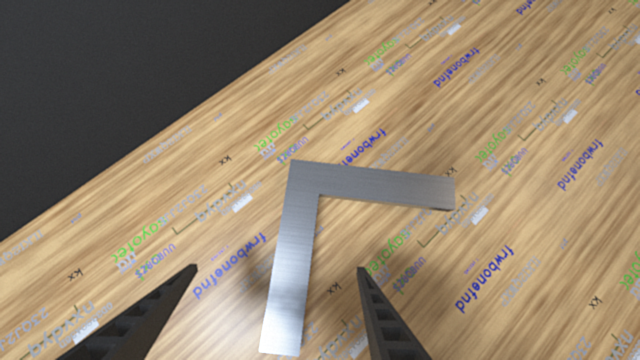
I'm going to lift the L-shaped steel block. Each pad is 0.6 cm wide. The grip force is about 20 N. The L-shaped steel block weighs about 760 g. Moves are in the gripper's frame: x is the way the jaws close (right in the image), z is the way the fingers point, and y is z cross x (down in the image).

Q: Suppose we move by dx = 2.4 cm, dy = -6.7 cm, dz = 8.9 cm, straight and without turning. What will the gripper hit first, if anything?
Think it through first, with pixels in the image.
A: Path of the gripper's tip: [277, 268] to [317, 140]
Height above the table: 5.3 cm to 1.9 cm
Nothing is in the way.
Answer: Nothing

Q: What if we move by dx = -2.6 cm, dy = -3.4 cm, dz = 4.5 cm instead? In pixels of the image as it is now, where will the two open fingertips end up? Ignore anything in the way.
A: [186, 191] and [317, 193]

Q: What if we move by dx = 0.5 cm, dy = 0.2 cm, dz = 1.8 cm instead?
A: [217, 253] and [359, 255]

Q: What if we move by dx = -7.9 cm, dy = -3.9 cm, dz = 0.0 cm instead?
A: [52, 209] and [226, 212]

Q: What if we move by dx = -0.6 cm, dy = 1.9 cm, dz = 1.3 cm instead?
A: [201, 276] and [343, 279]
